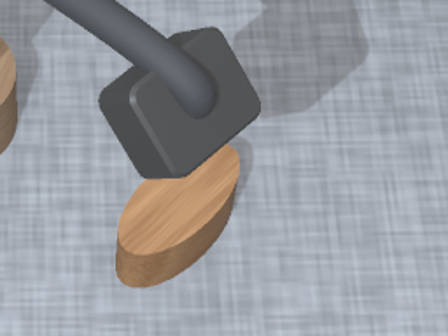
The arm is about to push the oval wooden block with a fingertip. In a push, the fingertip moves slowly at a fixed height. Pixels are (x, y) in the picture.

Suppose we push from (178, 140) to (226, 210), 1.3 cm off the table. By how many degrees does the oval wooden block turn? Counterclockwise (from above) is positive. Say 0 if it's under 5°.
-42

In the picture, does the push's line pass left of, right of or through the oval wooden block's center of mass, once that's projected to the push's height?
Right of it

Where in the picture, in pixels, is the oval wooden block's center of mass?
(177, 214)

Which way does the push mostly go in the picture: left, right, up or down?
down
